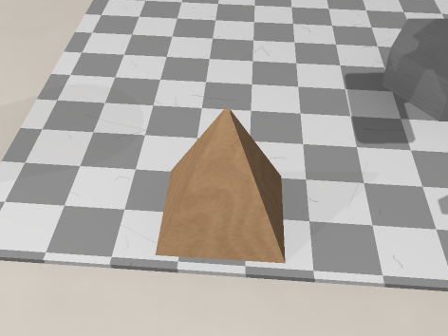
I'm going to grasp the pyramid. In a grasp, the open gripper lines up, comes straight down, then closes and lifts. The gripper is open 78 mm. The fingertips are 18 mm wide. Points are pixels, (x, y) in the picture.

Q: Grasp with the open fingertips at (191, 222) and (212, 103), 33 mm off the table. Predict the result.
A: It's held firmly, and lifts cleanly.
